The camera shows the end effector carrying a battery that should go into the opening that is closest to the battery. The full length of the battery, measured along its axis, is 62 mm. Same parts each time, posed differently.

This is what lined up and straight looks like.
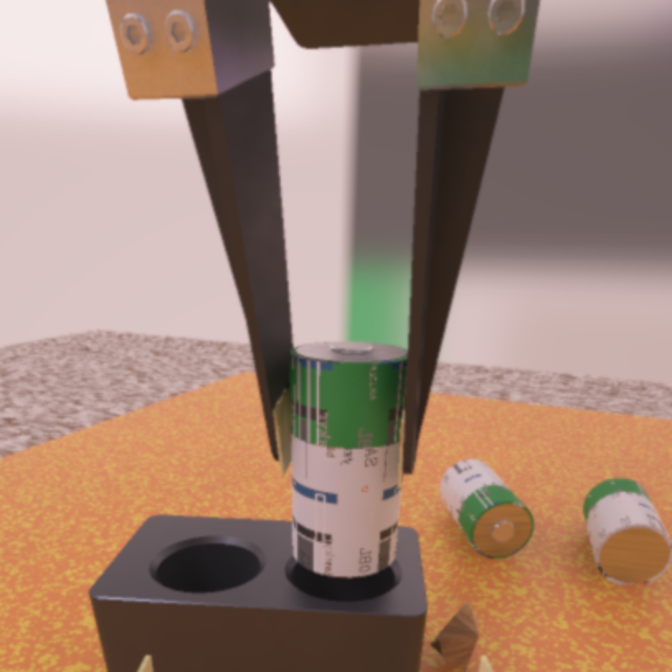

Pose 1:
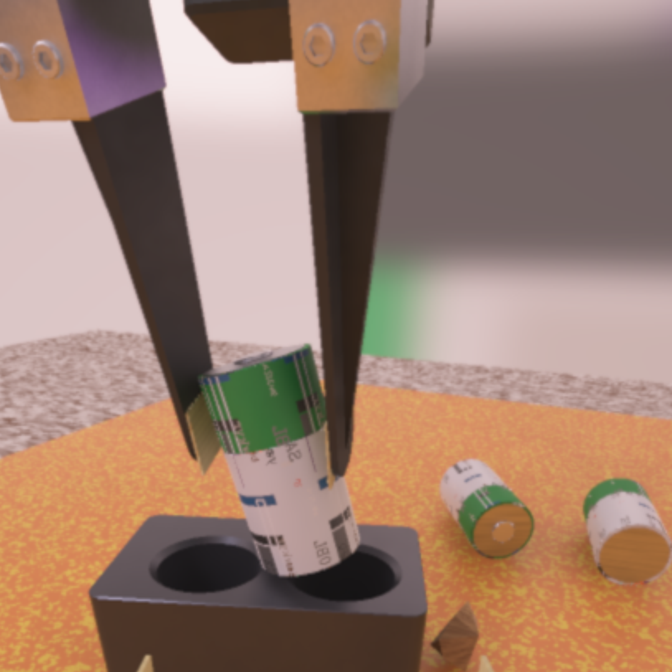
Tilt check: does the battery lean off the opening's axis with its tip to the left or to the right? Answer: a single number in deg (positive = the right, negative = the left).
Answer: 16
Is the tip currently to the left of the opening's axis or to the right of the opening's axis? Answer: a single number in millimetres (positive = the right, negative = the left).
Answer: -10.7
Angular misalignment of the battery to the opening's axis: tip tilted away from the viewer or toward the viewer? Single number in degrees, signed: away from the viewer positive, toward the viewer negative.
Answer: -4
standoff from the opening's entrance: 5.3 mm

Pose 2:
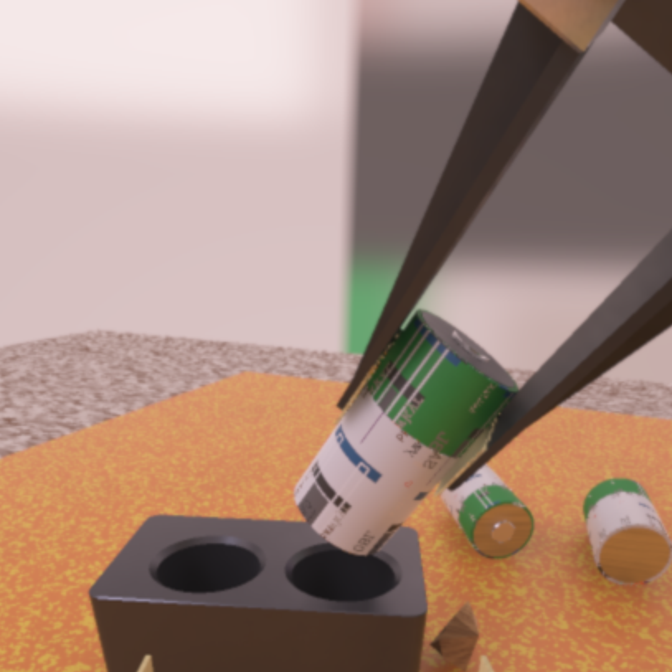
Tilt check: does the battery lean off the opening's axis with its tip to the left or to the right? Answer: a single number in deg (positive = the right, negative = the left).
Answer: -31
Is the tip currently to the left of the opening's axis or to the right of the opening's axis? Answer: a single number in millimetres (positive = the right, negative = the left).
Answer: -1.9
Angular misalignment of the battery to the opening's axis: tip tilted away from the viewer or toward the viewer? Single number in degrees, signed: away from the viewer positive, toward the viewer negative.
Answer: 9
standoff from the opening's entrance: 18.3 mm

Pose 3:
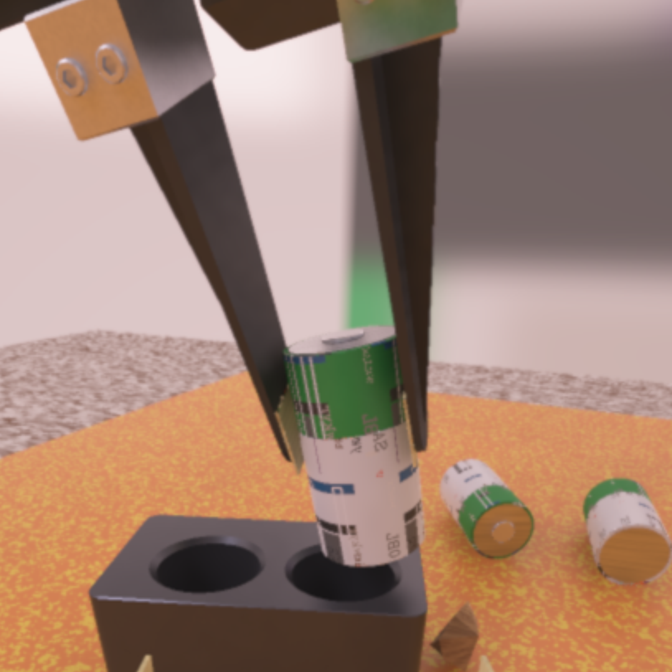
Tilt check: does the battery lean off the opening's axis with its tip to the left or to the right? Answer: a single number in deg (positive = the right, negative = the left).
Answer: 11
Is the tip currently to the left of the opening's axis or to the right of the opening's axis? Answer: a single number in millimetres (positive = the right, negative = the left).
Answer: 9.1
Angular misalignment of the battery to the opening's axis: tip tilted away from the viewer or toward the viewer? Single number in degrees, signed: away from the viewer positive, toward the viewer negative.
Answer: 1
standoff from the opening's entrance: 10.7 mm

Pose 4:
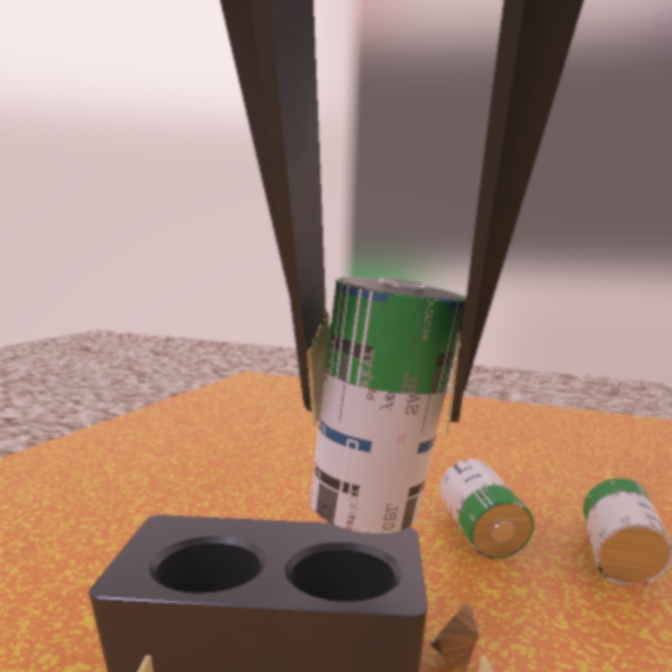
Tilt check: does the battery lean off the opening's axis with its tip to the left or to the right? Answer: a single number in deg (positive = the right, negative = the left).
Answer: -6
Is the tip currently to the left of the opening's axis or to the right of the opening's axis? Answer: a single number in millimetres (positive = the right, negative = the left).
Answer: 5.4
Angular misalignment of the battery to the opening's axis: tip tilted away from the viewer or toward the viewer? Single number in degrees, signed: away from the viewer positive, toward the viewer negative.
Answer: 1
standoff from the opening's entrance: 22.7 mm
